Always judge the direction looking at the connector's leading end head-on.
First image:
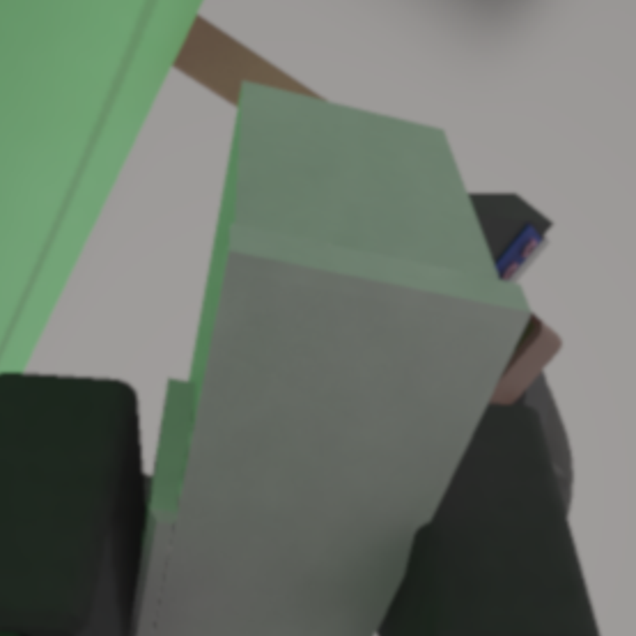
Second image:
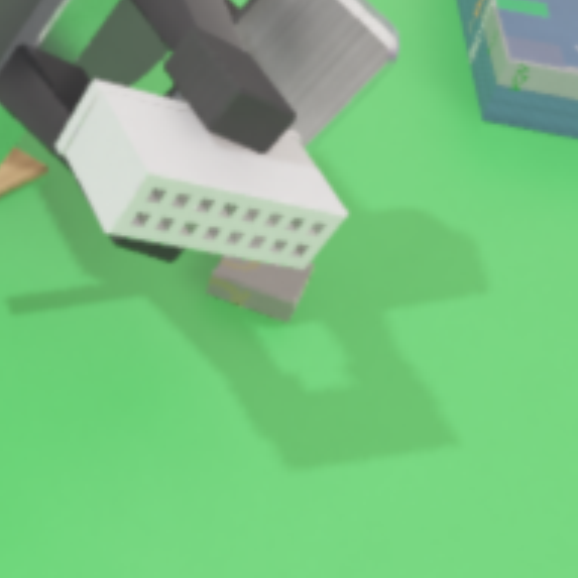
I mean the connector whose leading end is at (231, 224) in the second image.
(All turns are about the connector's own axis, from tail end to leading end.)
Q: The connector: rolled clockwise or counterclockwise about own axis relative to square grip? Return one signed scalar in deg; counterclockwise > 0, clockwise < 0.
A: 9
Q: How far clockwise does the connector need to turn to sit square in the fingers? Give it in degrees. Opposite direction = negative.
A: 9
